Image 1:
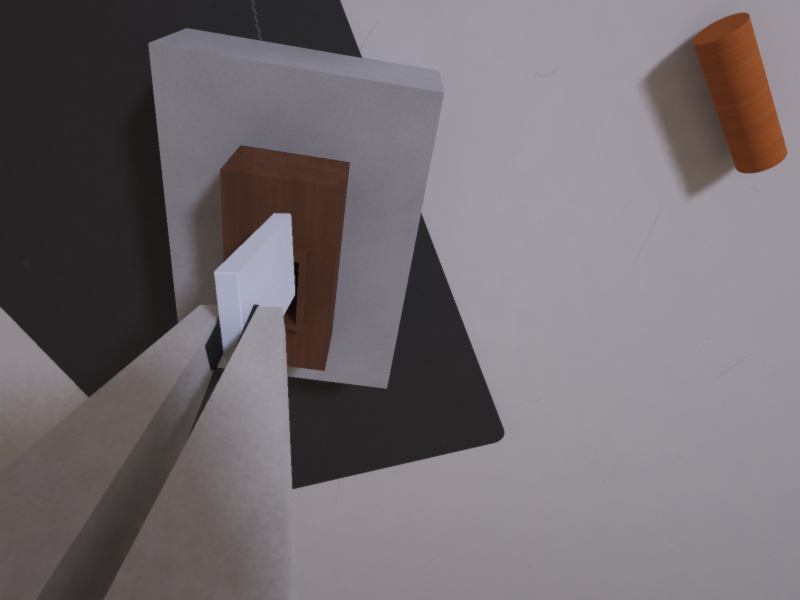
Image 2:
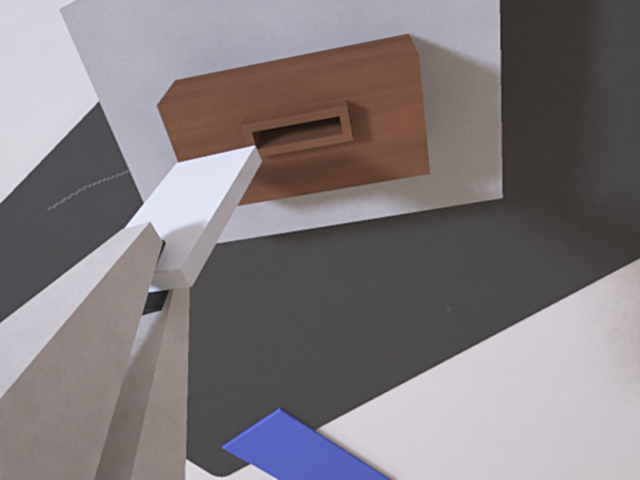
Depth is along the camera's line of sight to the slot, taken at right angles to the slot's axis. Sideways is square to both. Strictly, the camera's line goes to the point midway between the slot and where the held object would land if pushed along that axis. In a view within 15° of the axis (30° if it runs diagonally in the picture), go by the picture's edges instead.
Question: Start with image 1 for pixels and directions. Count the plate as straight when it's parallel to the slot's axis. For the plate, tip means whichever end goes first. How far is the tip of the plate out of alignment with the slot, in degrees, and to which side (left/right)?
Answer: 5 degrees, right
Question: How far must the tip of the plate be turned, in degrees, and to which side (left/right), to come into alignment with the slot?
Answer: 5 degrees, left
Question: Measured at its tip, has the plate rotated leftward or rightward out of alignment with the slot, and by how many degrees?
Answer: Rightward, 5°
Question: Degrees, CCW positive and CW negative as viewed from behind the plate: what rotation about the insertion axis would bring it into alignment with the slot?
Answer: -7°
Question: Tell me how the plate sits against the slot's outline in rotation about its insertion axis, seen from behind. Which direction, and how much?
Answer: Counterclockwise, 7 degrees
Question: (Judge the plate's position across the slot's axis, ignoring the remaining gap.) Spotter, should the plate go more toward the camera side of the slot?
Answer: No
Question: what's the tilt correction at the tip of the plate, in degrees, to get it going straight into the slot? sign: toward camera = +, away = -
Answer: +10°
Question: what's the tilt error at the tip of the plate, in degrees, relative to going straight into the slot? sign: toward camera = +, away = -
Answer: -10°
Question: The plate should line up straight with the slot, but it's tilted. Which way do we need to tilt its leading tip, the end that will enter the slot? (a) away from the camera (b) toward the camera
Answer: b
